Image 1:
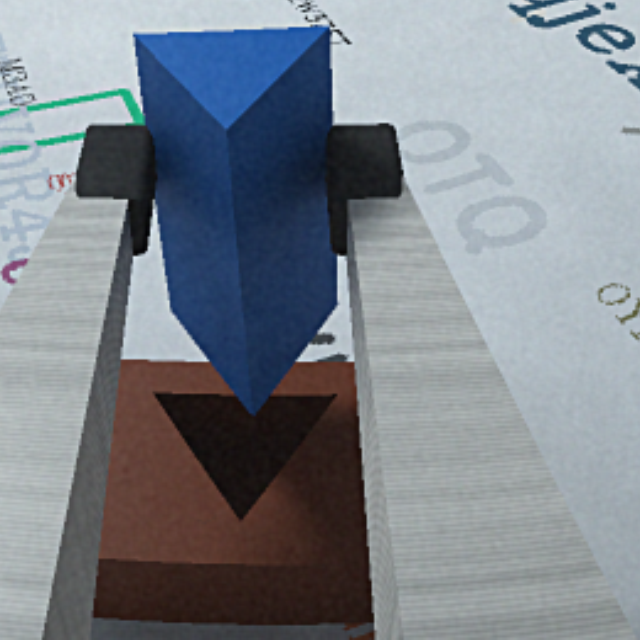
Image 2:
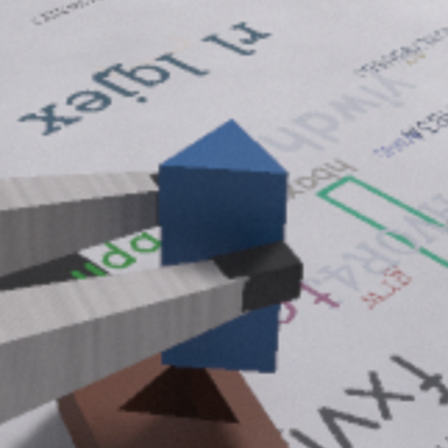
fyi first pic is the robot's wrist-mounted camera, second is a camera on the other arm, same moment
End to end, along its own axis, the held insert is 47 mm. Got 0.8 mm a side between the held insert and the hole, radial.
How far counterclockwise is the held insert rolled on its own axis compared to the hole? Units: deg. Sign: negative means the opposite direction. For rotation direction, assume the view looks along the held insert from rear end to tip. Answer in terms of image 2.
1

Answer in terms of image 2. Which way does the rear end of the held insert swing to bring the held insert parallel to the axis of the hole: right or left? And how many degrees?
1° right

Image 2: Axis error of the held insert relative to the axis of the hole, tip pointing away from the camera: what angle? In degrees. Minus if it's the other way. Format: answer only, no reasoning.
-3

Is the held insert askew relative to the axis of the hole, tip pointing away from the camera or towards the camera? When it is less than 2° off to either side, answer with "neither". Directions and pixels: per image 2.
towards

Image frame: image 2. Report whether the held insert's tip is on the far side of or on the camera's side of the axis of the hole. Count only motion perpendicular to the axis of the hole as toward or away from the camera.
far side

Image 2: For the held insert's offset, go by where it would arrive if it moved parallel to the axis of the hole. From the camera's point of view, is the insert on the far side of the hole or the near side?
The far side
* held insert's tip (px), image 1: (253, 342)
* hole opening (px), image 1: (243, 434)
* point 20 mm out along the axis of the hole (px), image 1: (240, 340)
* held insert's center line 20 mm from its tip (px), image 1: (244, 236)
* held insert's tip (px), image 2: (221, 348)
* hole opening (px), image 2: (183, 392)
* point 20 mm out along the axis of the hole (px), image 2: (185, 320)
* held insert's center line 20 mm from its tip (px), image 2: (223, 269)
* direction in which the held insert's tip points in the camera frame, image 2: [0.05, 0.76, 0.65]
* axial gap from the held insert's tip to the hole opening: 11.2 mm
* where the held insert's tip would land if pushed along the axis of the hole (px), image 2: (219, 388)
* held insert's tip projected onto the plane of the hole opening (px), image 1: (254, 394)
